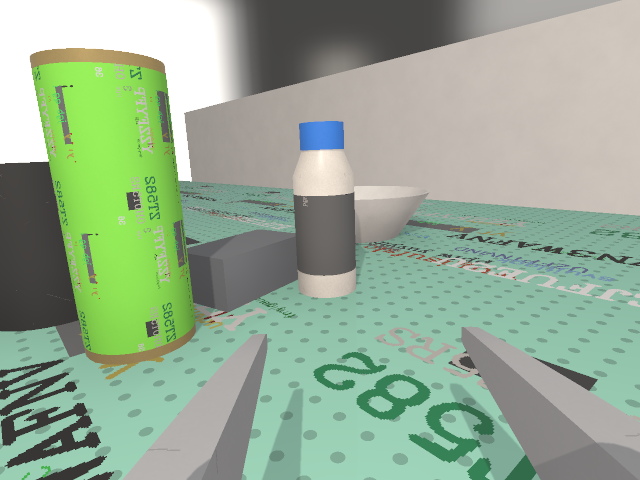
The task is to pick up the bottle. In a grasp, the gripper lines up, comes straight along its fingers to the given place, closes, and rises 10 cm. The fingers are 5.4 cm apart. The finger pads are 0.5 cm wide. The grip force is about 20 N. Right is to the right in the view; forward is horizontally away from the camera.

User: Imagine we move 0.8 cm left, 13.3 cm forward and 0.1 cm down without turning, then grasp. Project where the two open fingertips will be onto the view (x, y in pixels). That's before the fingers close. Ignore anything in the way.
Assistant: (283, 239) and (371, 235)

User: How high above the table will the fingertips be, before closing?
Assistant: 4.0 cm

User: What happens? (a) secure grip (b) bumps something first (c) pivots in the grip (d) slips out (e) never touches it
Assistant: e

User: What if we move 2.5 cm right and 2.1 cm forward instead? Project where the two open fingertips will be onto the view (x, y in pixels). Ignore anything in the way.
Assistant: (351, 307) and (515, 301)

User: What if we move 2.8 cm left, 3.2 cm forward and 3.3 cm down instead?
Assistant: (211, 383) and (354, 378)

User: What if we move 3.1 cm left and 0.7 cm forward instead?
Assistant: (166, 332) and (347, 325)

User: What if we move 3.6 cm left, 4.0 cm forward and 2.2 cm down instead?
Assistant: (192, 346) and (329, 341)
